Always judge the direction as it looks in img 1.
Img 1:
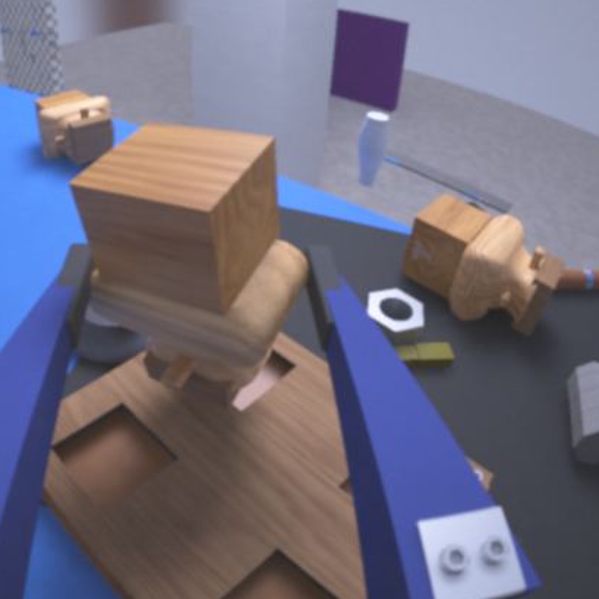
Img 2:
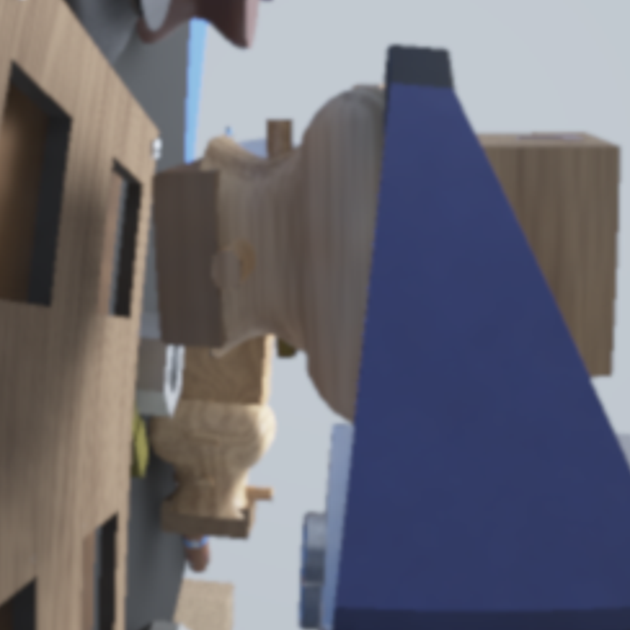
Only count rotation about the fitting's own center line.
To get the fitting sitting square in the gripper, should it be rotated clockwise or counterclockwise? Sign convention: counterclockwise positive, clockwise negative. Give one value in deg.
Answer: 29

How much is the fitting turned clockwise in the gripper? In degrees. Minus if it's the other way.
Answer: 29
